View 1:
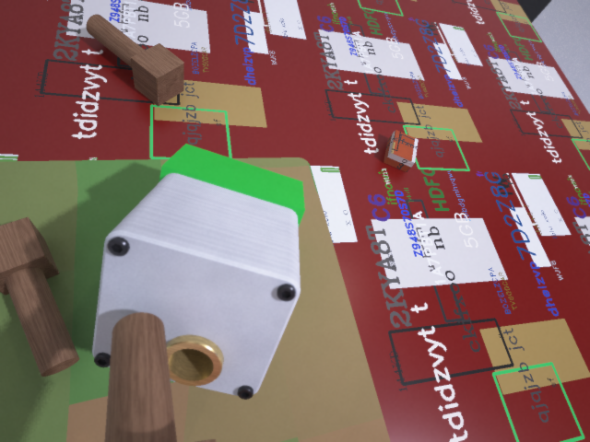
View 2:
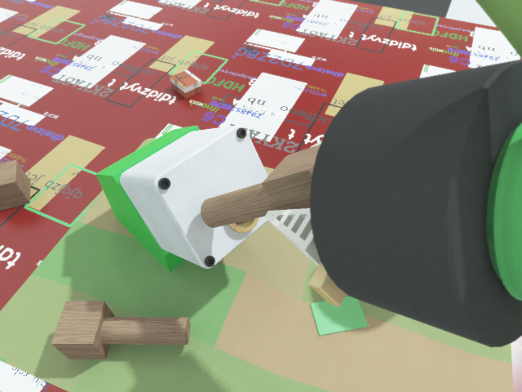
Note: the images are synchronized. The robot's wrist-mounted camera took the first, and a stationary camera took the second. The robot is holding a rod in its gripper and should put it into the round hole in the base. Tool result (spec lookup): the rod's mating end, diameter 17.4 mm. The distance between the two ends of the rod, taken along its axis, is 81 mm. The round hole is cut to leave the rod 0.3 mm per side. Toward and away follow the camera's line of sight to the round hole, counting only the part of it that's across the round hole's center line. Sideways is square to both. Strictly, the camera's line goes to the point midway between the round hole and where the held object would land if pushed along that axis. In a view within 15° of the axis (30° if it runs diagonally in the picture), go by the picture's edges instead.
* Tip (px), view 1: [138, 331]
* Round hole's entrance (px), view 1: [191, 365]
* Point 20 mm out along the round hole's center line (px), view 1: [176, 409]
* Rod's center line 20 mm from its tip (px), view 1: [139, 374]
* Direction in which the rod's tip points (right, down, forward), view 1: [-0.36, -0.45, 0.82]
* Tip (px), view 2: [211, 213]
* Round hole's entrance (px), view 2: [244, 213]
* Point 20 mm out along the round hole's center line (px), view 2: [263, 217]
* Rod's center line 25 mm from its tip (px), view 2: [243, 204]
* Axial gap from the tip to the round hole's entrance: 4.4 mm
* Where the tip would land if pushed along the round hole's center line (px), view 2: [208, 212]
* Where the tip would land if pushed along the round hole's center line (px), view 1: [143, 323]
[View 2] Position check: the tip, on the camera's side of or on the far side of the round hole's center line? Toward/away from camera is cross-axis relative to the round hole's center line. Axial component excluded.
Camera's side
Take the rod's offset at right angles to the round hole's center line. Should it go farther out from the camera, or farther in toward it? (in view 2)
Farther out from the camera, 25.9 mm.
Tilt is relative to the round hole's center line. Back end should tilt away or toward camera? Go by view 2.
toward
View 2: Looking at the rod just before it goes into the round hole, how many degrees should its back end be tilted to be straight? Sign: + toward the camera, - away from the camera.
+11°
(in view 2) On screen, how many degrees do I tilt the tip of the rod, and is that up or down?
18°, up
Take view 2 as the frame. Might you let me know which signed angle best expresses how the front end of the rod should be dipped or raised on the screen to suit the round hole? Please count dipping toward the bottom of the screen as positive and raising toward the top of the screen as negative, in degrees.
-18°
